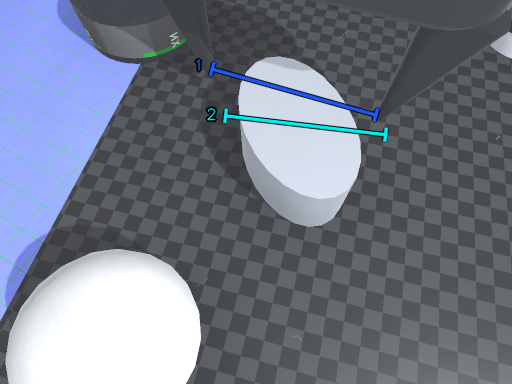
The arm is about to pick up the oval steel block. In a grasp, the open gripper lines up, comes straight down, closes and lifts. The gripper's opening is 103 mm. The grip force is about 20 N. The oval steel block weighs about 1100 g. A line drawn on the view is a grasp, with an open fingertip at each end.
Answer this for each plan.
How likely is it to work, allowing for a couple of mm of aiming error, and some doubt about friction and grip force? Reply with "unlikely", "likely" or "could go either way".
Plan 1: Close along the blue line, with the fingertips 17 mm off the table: unlikely
